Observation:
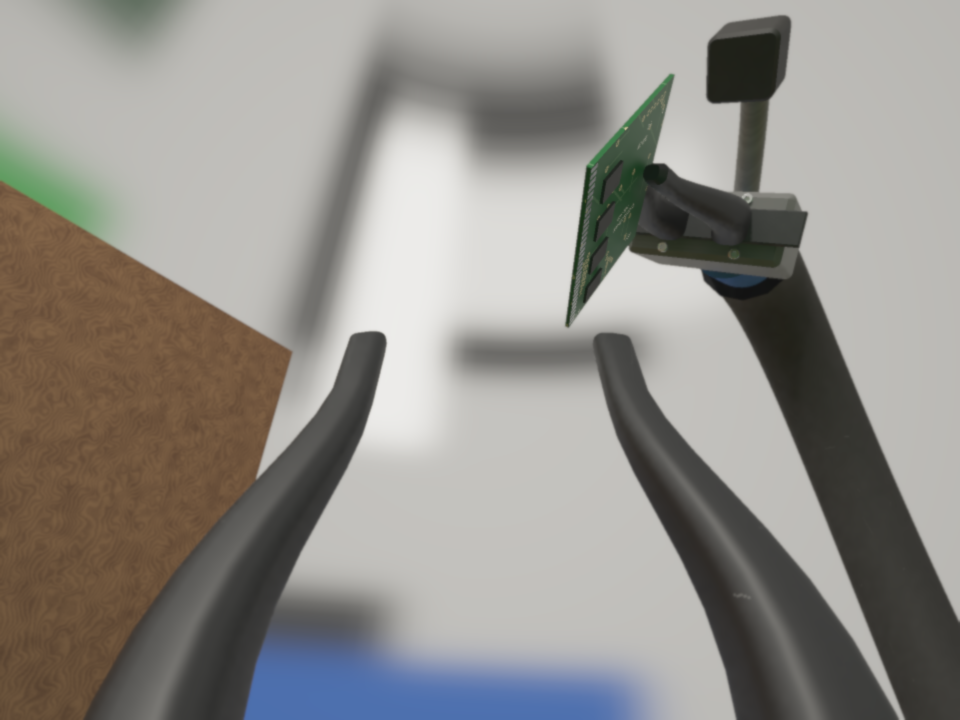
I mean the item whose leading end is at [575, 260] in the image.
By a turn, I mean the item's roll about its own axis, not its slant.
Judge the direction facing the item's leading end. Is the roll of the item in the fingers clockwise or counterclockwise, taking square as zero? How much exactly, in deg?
17 deg clockwise

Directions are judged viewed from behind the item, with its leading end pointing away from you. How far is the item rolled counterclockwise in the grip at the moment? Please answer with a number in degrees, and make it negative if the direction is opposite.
17
